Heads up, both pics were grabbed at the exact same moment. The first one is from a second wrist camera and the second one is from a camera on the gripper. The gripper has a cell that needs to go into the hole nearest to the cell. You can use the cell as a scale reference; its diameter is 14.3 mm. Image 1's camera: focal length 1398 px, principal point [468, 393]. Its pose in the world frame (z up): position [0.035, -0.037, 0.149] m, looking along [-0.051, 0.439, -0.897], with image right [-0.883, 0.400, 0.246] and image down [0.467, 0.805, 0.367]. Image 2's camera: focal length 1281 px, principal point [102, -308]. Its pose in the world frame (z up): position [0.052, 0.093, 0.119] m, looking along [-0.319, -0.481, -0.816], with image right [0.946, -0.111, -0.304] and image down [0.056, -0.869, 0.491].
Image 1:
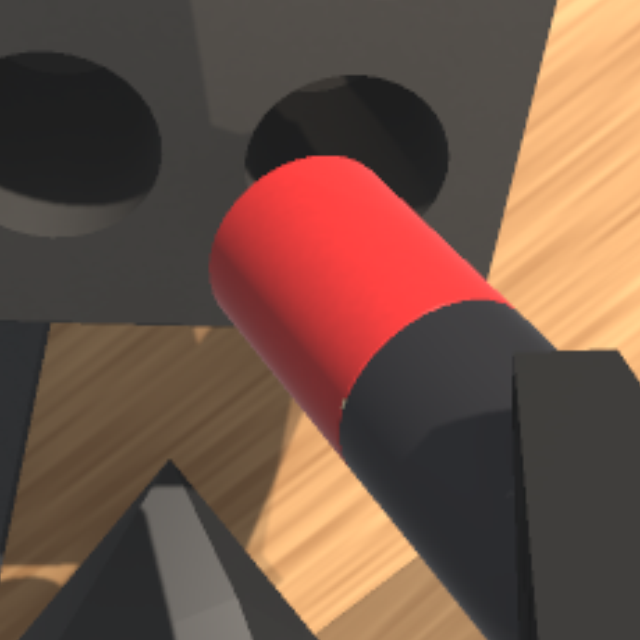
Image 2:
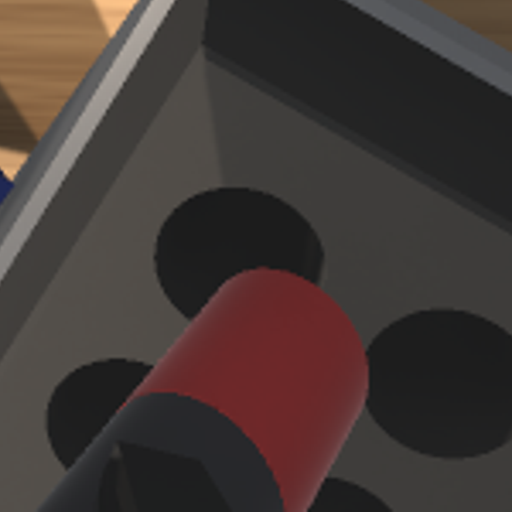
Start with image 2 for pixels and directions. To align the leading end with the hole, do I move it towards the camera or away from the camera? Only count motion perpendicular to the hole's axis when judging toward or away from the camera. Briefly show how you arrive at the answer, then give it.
Image 2: leading end at [286, 351], hole at [239, 264]
Image 1: leading end at [300, 244], hole at [348, 166]
Let g be the gap along the axis, d the offset away from image 2's camera, and s the offset to the right in image 2
s ≈ 4.3 mm
In image 2 it looks 6.1 mm out along the axis: 0.59 g + 0.81 d - 0.02 s = 6.1
In image 1 it looks 4.6 mm out along the axis: 0.56 g - 0.82 d + 0.13 s = 4.6
Solving: g = 8.9 mm, d = 1.2 mm
So: Towards

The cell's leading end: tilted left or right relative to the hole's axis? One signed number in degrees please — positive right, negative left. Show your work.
Leading end at [286, 351]
10 mm back along its center line: [239, 420]
If it were straight, that would be at [285, 444]
The difference has a component of 47.1 px left
At about 13.35 px/mm, that's 47.1 / 13.35 = 3.5 mm
Its tail end leans asin(3.5 / 10) = 20° that way, so its leading end points right
So: 20

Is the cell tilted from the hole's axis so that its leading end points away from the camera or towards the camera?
Away

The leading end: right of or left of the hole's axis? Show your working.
Leading end at [286, 351], hole at [239, 264]
Gap along the axis ≈ 8.9 mm
Pushed straight in, it lands at [287, 281]
Its miss has a component of 48.6 px right
Scale that way ≈ 11.24 px/mm
Offset = 48.6 / 11.24 = 4.3 mm
So: Right
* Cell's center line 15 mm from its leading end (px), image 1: [409, 363]
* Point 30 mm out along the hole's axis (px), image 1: [412, 445]
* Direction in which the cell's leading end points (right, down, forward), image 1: [-0.54, -0.57, 0.62]
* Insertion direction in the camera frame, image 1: [-0.19, -0.67, 0.72]
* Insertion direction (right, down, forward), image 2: [0.15, -0.20, 0.97]
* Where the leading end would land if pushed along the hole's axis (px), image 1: [288, 173]

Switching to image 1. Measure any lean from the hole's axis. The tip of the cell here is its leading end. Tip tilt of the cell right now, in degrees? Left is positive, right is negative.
+21°

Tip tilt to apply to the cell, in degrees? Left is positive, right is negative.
-21°

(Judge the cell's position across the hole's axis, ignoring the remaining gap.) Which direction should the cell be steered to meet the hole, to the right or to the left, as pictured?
It should be steered to the right.

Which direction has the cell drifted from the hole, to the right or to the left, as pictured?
It has drifted to the left.
